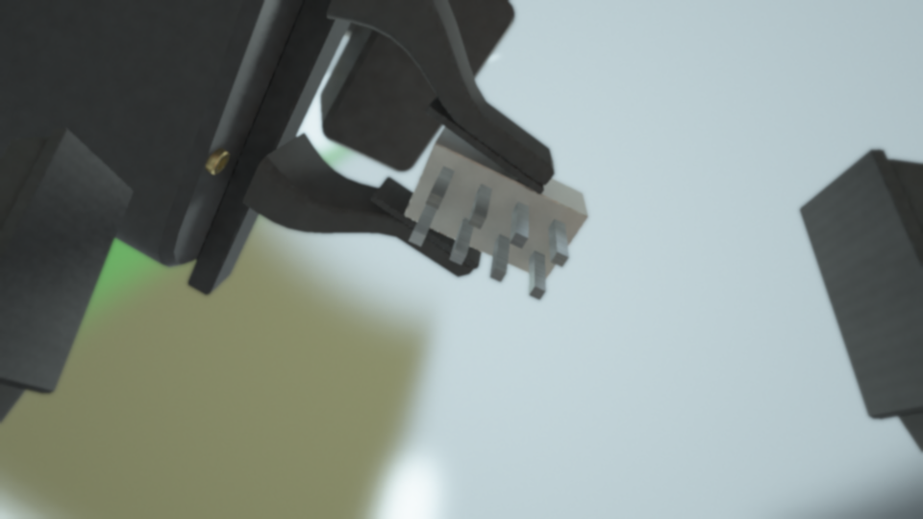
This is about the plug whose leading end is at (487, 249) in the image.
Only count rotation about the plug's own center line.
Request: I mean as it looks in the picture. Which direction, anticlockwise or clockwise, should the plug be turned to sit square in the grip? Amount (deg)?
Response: Clockwise, 10°

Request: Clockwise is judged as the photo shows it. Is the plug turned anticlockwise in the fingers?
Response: Yes

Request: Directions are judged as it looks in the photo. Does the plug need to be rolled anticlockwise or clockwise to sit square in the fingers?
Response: Clockwise

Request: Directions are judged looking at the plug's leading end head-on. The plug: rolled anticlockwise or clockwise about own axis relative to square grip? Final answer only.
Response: Anticlockwise
